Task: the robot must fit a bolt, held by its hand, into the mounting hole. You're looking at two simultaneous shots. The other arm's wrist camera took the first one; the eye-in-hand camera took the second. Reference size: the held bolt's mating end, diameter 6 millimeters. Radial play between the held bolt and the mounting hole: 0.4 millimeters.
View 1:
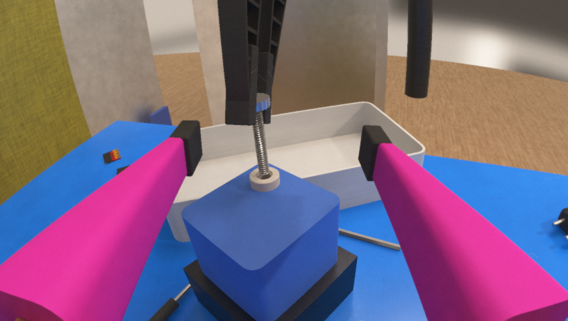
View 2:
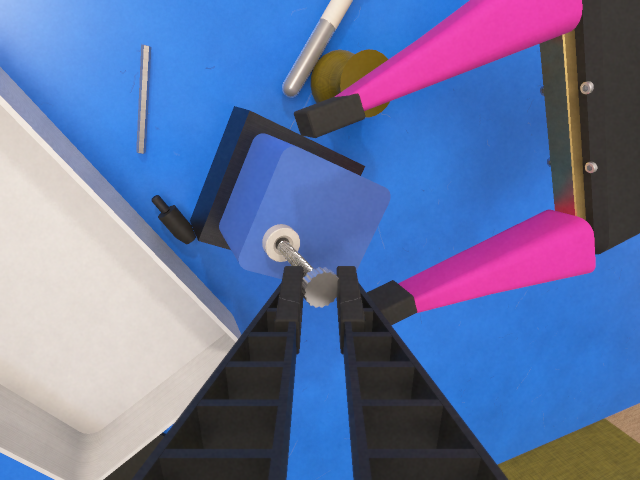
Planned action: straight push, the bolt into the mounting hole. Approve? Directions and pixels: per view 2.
Yes. It's lined up and straight, so slide it straight in.
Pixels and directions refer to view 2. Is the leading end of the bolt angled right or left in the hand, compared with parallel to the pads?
Left
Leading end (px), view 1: [264, 172]
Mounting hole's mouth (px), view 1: [264, 174]
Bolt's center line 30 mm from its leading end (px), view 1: [257, 123]
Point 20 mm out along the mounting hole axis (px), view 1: [260, 142]
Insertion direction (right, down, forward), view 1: [0.07, 0.85, 0.53]
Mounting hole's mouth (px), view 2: [283, 245]
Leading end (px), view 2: [283, 246]
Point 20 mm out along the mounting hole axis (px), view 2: [299, 262]
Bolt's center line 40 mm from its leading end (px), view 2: [318, 285]
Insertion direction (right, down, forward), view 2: [-0.40, -0.35, 0.85]
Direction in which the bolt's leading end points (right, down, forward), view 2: [-0.40, -0.35, 0.85]
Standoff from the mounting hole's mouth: 1.1 mm
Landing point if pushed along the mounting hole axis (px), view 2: [282, 245]
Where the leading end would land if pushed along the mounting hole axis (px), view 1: [264, 174]
